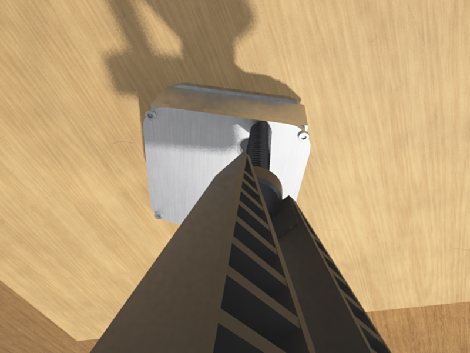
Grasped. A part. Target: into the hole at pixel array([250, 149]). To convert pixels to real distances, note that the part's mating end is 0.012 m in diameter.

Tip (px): (260, 131)
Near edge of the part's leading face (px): (262, 121)
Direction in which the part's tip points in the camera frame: [0.12, -0.58, 0.80]
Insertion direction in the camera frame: [0.12, -0.58, 0.81]
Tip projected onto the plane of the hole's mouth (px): (261, 130)
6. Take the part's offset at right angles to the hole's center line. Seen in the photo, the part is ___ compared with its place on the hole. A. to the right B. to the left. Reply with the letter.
A
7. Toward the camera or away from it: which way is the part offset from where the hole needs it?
Toward
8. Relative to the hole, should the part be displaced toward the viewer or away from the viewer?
Away from the viewer
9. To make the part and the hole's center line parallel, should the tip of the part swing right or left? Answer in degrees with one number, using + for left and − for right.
0
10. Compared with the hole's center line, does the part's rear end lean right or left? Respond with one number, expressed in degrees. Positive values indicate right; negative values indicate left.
0
